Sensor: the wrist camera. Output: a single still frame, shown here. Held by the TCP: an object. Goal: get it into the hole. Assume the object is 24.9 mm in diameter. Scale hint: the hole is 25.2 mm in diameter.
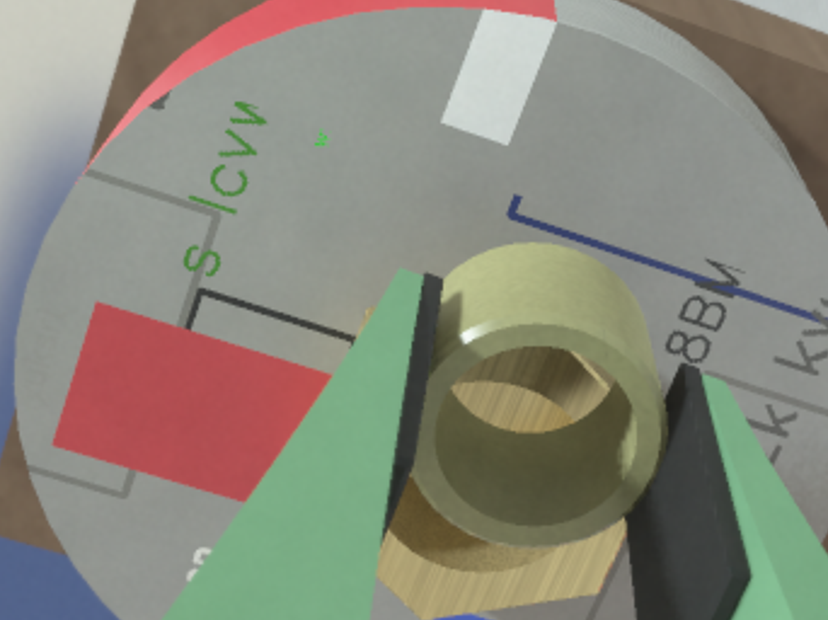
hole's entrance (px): (483, 479)
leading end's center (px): (531, 352)
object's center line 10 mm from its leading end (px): (533, 398)
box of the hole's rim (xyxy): [371, 381, 594, 572]
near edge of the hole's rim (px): (481, 381)
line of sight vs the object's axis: 27°
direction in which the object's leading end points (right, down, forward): [-0.03, -0.29, 0.96]
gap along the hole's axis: 4 mm
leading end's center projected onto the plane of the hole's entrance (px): (530, 331)
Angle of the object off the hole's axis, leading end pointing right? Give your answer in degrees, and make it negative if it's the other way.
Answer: 0
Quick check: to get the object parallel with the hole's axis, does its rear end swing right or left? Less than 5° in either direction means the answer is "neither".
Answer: neither
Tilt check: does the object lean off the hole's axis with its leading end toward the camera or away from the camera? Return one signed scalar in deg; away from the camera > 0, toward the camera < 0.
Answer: 3
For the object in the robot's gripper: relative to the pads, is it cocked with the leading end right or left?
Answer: left
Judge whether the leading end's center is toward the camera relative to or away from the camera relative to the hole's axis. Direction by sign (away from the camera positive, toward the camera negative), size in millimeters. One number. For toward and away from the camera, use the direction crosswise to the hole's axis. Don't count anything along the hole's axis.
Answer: -19
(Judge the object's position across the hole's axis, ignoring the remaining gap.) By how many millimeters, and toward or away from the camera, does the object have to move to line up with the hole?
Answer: 19 mm away from the camera.
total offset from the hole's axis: 19 mm
